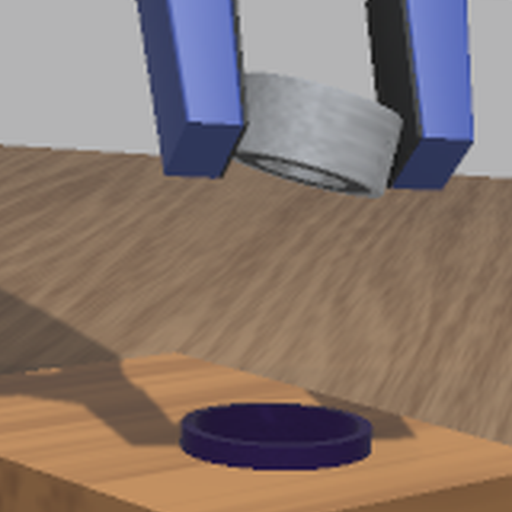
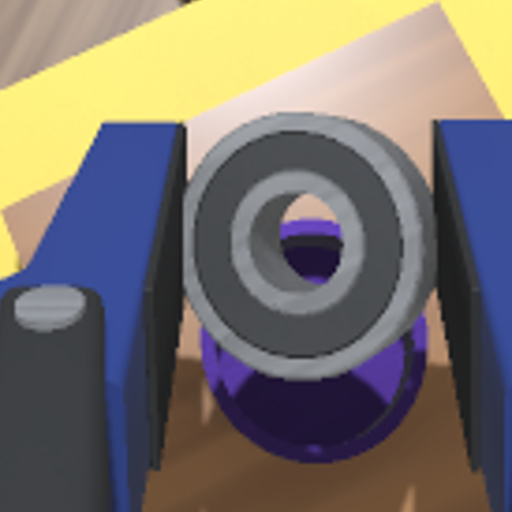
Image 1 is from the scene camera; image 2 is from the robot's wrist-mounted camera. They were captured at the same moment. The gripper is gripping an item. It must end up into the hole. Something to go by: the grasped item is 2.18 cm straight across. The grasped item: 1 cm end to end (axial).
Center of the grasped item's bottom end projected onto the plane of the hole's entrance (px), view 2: [307, 283]
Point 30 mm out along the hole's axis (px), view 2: [328, 308]
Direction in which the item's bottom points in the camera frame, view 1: [-0.25, 0.96, -0.11]
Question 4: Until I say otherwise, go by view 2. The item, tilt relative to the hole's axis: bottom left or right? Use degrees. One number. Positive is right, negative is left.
16
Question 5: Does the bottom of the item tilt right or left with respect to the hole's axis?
Right
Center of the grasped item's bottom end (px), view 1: [302, 173]
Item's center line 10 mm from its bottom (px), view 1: [322, 100]
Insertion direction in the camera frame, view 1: [-0.06, 0.98, 0.18]
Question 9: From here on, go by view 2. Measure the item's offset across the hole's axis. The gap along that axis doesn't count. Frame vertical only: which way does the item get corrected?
Toward the bottom
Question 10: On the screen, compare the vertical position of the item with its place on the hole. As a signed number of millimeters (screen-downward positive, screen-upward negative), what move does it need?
+6 mm
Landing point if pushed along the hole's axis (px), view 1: [292, 433]
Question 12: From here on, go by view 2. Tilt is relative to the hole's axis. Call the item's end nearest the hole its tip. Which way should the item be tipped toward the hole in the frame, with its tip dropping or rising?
dropping
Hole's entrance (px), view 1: [277, 423]
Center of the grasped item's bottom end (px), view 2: [323, 236]
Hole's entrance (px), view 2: [314, 336]
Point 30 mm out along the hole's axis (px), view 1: [285, 204]
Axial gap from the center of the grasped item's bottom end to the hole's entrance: 35 mm
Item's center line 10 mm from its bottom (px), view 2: [296, 242]
